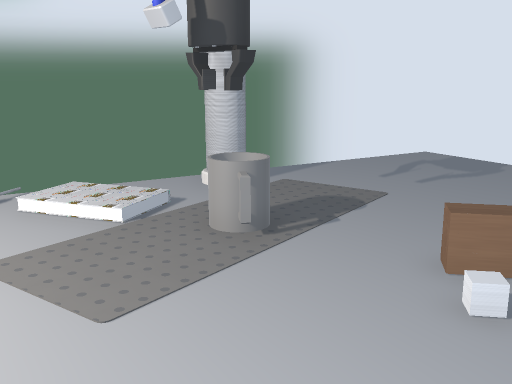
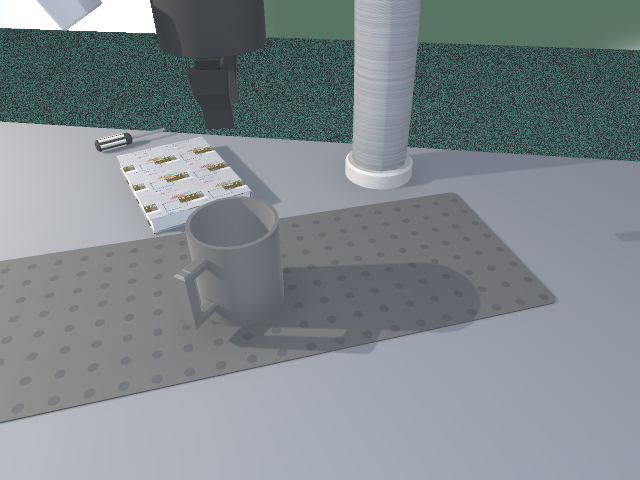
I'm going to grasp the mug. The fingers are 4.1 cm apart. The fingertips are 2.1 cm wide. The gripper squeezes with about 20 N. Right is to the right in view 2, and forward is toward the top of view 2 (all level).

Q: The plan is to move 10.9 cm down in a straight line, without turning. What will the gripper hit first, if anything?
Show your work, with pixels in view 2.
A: Path of the gripper's tip: (223, 112) to (238, 224)
Height above the table: 16.8 cm to 6.0 cm
Nothing is in the way.
Answer: Nothing
